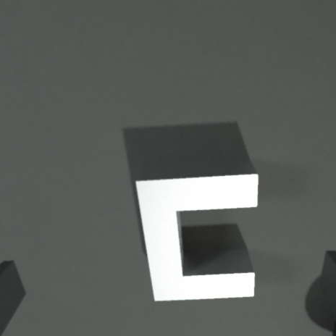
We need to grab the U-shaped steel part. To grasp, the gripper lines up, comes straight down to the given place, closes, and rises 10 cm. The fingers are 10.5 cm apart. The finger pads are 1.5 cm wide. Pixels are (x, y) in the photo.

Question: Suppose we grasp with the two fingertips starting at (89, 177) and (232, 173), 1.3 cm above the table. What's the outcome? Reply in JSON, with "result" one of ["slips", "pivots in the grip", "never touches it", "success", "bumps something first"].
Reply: {"result": "bumps something first"}
